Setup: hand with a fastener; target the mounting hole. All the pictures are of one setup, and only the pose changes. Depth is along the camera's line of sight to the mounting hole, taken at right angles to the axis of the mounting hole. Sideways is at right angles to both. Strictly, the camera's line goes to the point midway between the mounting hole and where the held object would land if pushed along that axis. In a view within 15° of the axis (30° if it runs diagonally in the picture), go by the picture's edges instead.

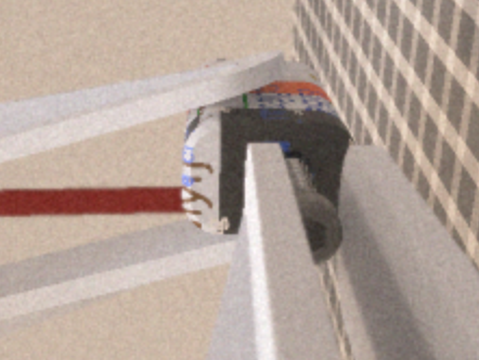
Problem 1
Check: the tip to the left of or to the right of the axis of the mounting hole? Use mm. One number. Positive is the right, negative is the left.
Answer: 0.0

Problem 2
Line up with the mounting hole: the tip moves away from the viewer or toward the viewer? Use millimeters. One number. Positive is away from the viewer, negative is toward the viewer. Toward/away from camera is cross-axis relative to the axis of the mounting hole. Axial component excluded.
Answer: 0.1

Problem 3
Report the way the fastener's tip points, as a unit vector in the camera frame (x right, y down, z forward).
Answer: [-0.05, -0.32, 0.94]

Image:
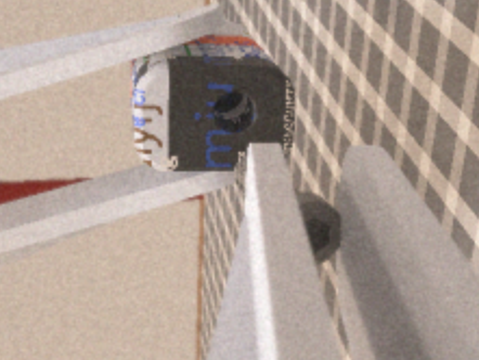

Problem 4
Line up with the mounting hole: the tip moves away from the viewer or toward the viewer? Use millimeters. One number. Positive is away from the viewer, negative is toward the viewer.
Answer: -5.0

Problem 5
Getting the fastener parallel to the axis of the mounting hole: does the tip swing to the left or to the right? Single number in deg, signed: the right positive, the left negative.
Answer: 7

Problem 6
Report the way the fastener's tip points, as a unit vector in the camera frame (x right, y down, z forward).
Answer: [-0.29, -0.34, 0.90]

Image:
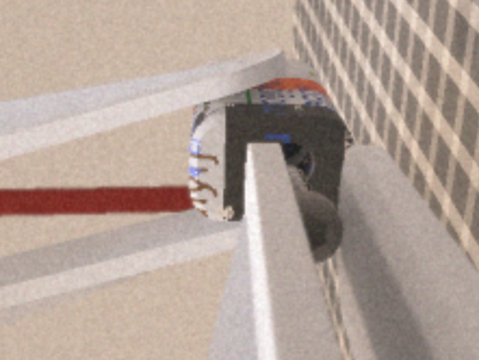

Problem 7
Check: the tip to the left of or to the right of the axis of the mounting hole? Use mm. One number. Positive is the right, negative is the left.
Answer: -1.2

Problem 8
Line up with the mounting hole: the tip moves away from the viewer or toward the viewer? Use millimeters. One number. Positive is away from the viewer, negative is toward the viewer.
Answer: 0.4

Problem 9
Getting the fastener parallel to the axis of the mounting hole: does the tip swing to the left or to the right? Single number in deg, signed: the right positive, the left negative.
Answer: 2

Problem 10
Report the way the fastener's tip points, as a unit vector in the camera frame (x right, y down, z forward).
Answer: [-0.06, -0.27, 0.96]

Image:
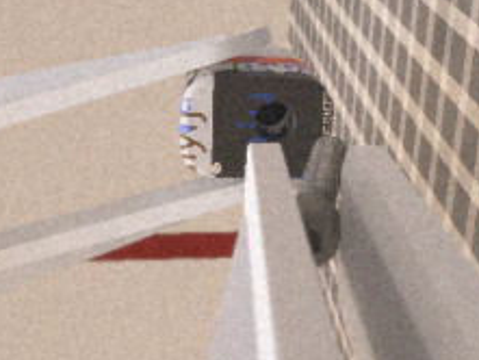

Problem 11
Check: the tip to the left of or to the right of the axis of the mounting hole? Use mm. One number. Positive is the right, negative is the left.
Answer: 7.3

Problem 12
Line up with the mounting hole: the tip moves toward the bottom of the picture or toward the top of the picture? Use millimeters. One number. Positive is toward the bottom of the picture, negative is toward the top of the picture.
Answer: 0.0

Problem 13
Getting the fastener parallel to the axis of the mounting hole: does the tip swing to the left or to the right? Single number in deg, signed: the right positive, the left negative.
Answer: -13

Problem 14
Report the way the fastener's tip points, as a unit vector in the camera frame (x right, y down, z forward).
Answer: [0.18, -0.47, 0.86]
